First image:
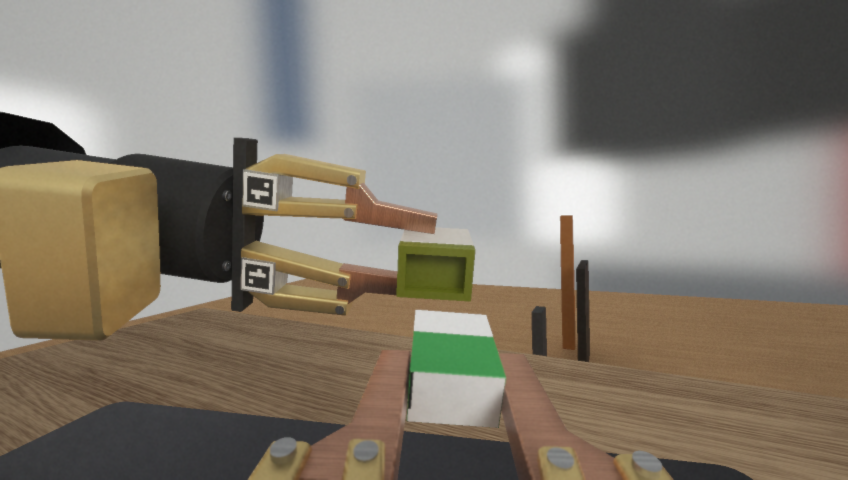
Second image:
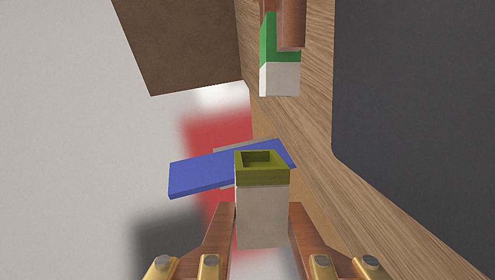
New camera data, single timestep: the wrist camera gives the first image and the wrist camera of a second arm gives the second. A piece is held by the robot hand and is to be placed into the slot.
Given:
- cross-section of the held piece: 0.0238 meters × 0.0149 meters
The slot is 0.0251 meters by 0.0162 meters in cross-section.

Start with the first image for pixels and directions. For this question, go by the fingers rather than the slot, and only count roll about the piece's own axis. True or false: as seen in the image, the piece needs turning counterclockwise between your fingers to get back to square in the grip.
True
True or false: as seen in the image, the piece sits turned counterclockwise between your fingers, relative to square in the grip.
False
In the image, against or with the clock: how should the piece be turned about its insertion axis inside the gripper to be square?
against the clock
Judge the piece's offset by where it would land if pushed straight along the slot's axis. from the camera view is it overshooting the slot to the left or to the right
to the right
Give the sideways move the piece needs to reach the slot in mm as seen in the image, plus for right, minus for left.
-4.6 mm
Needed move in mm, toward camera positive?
10.3 mm
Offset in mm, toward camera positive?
-10.3 mm
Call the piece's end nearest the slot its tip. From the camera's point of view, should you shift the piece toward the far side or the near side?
The near side
